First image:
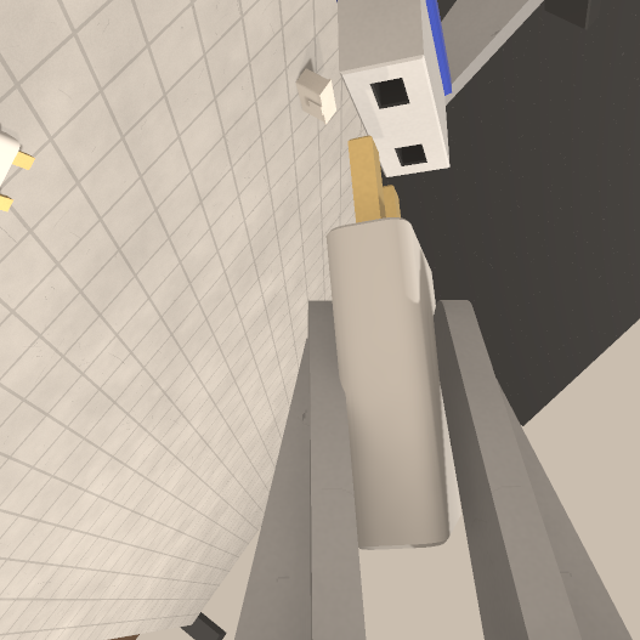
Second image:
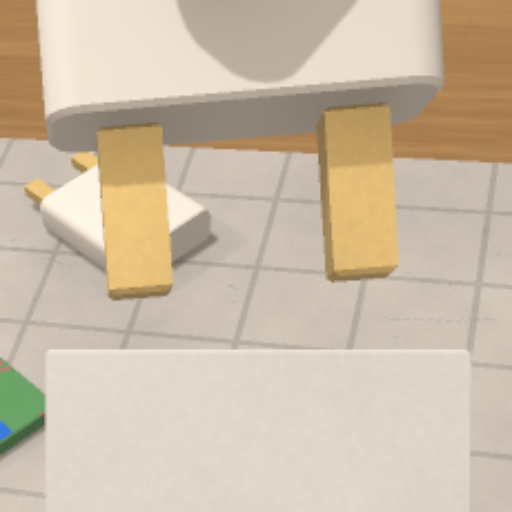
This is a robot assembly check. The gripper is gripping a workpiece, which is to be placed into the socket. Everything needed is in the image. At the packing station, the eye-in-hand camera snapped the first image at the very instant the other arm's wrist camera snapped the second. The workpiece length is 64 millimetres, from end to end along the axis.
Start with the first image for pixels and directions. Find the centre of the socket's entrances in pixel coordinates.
(401, 127)

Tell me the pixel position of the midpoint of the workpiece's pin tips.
(375, 169)

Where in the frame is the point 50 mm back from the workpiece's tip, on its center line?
(405, 445)

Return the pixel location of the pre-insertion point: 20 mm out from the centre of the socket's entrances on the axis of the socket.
(406, 227)

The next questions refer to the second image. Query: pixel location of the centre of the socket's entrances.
(246, 362)

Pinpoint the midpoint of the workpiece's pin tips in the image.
(251, 286)

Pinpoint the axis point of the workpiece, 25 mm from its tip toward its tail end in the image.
(233, 27)

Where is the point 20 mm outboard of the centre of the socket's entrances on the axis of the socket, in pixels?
(247, 150)

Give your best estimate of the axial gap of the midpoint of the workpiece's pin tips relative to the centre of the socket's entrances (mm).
8.4 mm

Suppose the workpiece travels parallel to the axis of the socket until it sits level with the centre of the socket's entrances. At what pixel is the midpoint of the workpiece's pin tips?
(250, 371)

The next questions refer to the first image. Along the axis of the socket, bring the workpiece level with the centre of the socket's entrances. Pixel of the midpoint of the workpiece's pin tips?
(373, 128)

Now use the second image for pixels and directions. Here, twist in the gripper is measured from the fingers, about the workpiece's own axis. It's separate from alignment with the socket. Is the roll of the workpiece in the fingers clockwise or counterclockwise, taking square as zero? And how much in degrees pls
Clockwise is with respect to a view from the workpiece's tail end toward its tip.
counterclockwise, 18.1°

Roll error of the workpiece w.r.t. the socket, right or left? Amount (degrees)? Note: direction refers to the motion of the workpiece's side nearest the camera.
left, 1.2°

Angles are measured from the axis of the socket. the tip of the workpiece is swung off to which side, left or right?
right

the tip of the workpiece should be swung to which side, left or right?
left

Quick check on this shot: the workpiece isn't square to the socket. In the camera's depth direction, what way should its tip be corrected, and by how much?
Toward the camera, 3.5°

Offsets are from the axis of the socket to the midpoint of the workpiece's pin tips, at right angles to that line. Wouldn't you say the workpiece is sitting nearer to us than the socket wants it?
No
